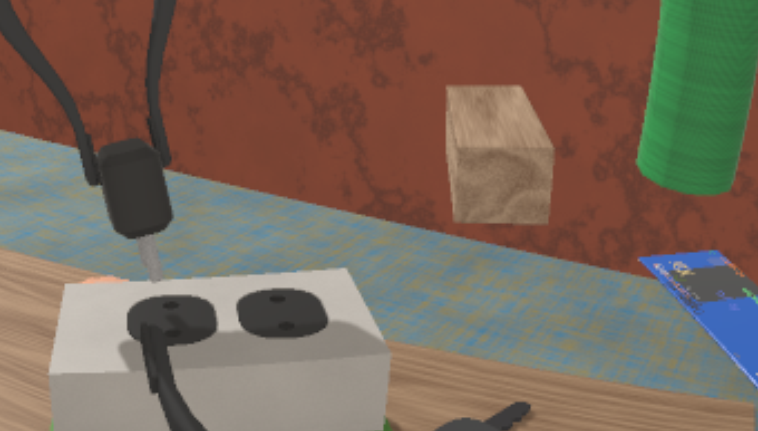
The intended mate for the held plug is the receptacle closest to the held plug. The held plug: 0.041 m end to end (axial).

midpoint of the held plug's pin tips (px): (153, 272)
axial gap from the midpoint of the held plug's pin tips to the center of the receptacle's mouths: 14.1 mm
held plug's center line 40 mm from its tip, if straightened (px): (147, 150)
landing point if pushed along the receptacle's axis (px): (154, 312)
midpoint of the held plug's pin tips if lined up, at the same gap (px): (170, 278)
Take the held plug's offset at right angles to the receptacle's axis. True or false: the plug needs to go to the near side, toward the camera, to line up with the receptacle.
True
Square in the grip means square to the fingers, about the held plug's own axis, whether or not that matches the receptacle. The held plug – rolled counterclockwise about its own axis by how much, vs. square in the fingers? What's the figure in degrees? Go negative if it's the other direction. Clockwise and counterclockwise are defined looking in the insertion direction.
-7
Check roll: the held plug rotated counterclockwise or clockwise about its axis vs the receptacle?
counterclockwise
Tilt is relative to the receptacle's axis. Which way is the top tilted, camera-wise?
Away from the camera.
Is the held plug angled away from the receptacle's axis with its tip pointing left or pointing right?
right
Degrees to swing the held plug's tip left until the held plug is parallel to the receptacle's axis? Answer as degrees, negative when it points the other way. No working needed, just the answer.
+10
